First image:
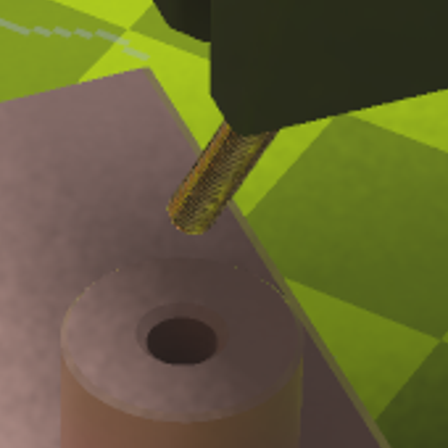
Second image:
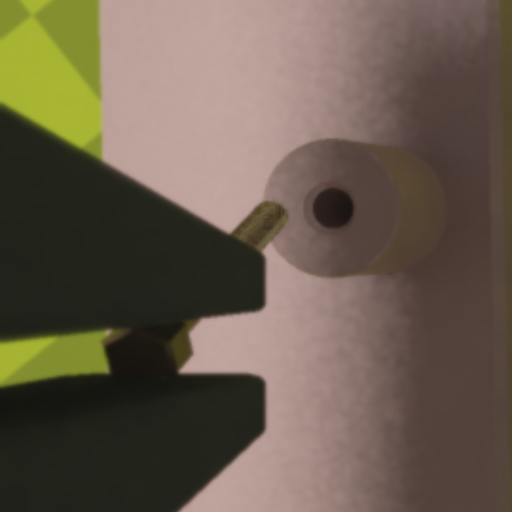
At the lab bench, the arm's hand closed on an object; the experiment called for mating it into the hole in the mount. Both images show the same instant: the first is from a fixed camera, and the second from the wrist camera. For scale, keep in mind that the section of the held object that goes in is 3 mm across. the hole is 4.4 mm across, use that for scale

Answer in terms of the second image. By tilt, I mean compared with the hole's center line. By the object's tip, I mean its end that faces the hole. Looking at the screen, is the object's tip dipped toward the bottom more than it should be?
No
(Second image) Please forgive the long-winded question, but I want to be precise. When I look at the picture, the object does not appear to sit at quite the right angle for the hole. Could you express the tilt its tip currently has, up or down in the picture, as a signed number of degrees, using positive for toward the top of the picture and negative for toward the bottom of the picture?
+25°
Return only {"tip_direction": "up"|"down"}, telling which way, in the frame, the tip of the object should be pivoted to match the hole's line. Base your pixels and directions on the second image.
{"tip_direction": "down"}
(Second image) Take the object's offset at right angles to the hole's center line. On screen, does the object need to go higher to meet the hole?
Yes
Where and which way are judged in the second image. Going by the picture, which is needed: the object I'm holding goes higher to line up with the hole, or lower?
higher
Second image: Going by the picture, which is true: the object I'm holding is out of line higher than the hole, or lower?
lower
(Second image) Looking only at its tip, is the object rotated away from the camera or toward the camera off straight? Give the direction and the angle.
Away from the camera, 11°
